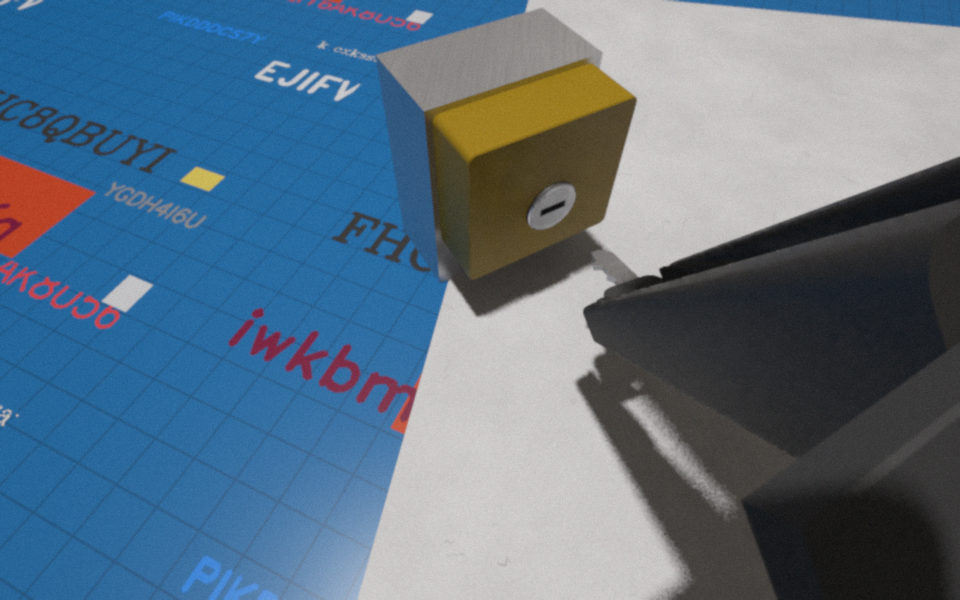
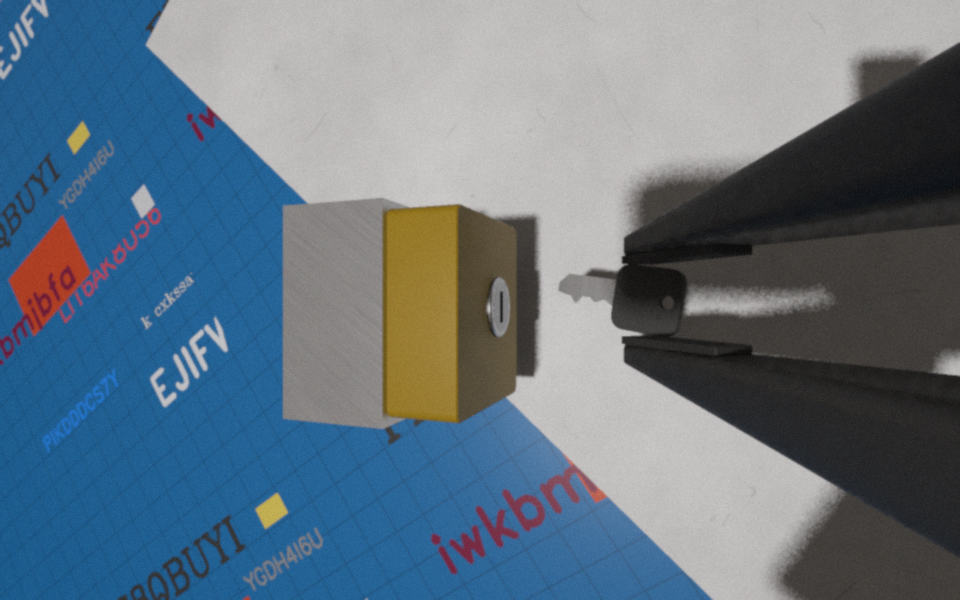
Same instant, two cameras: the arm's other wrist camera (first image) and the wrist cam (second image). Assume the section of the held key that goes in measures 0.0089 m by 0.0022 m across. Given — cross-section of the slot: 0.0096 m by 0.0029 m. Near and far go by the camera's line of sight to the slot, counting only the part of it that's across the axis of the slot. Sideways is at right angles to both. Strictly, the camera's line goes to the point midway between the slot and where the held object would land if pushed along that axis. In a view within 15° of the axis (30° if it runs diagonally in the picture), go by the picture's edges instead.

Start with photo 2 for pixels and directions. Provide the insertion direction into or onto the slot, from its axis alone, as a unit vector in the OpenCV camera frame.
[-0.93, 0.00, 0.36]
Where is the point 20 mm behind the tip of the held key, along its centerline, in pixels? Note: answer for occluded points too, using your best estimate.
(620, 295)
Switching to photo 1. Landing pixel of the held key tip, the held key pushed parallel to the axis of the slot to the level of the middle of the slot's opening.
(565, 221)
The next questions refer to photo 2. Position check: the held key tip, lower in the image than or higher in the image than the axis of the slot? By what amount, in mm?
6.4 mm higher
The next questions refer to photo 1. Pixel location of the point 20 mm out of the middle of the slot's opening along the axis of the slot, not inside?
(590, 248)
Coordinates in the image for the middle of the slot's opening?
(552, 208)
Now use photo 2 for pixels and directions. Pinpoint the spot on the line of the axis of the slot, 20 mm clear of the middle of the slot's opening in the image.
(565, 307)
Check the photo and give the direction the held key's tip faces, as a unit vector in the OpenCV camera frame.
[-0.80, -0.15, 0.58]
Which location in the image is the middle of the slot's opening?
(501, 307)
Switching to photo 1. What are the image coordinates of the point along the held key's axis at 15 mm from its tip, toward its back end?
(620, 279)
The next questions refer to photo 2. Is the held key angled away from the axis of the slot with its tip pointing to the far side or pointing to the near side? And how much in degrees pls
15° to the far side
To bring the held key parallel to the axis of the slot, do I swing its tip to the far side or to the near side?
Near side
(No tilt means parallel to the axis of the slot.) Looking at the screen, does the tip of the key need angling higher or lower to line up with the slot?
Lower
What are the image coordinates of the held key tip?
(560, 286)
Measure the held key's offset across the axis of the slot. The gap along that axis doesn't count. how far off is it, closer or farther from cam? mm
farther, 9.5 mm
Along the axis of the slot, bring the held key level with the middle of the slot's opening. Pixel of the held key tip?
(510, 287)
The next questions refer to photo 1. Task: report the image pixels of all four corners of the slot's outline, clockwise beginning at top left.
(540, 210), (565, 199), (564, 206), (539, 216)
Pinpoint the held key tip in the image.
(594, 253)
